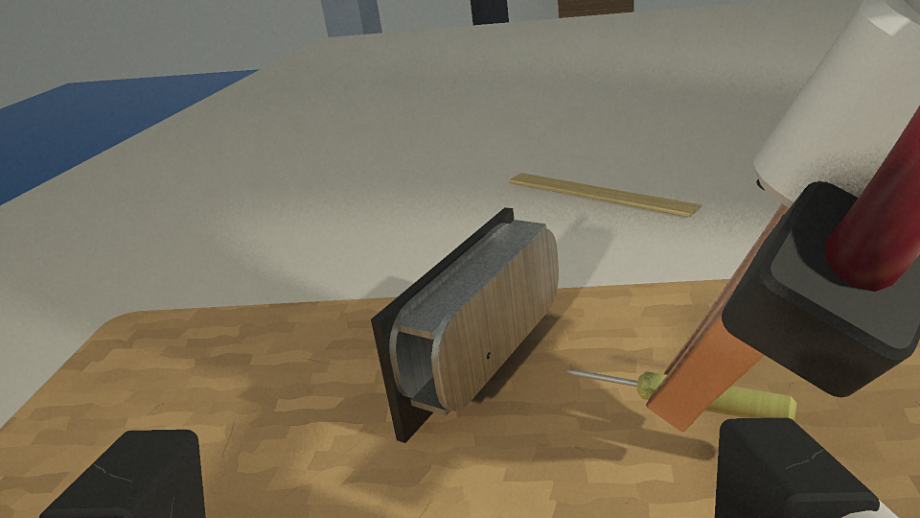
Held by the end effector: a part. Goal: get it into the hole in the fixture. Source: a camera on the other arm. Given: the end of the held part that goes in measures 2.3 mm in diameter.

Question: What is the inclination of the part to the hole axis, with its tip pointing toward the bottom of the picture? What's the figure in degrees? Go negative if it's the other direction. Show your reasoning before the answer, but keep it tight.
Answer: Tip at (566, 371)
50 mm back along its center line: (700, 395)
If it were straight, that would be at (697, 403)
The difference has a component of 8.7 px toward the top of the picture
At about 2.84 px/mm, that's 8.7 / 2.84 = 3.1 mm
Its back end leans asin(3.1 / 50) = 4° that way, so its tip points toward the bottom of the picture
So: 4

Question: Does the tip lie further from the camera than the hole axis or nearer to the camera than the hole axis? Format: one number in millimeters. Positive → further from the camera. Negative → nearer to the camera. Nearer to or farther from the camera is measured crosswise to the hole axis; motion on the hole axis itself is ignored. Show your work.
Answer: Tip at (566, 371), hole at (488, 355)
Gap along the axis ≈ 35.3 mm
Pushed straight in, it lands at (487, 351)
Its miss has a component of 2.0 px nearer to the camera
Scale that way ≈ 1.12 px/mm
Offset = 2.0 / 1.12 = 1.8 mm
So: -1.8

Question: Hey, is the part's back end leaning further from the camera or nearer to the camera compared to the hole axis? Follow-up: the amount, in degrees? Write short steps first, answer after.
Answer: If it were straight, the part would be seen about 69° from end-on
It's seen about 74° from end-on
Its back end leans 74 - 69 = 5° further from the camera, so its tip points nearer to the camera
So: 5 degrees further

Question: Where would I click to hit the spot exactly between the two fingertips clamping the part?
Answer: (676, 397)

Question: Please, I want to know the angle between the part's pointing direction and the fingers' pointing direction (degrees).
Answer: 62
